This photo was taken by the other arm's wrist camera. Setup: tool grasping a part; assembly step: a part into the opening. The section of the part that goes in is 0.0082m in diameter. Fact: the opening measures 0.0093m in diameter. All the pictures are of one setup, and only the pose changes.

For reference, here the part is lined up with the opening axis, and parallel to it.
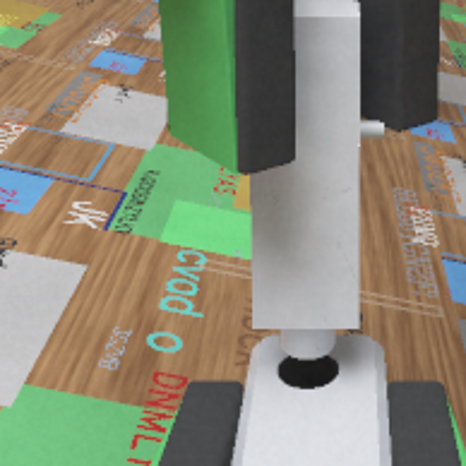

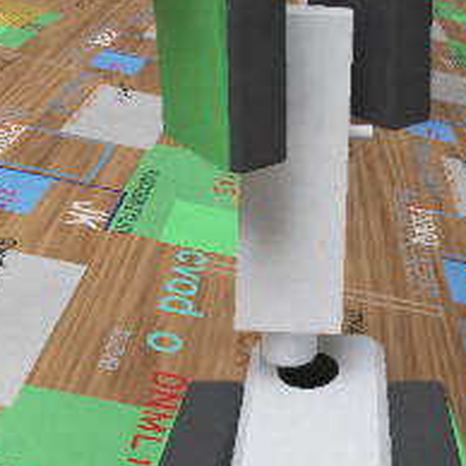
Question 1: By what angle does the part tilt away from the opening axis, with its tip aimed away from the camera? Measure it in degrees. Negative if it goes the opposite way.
-6
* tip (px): (288, 353)

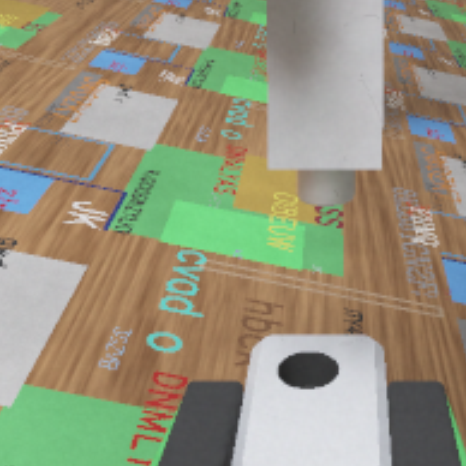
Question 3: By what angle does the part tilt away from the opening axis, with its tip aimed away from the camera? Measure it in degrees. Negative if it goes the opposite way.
-1
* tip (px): (326, 195)
